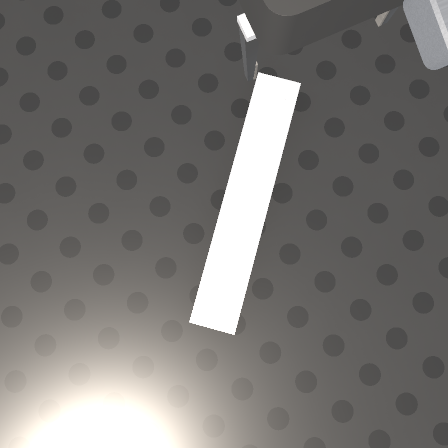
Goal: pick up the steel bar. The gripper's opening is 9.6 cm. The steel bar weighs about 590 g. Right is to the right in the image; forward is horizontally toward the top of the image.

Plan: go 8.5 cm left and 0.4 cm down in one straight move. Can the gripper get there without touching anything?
Yes.
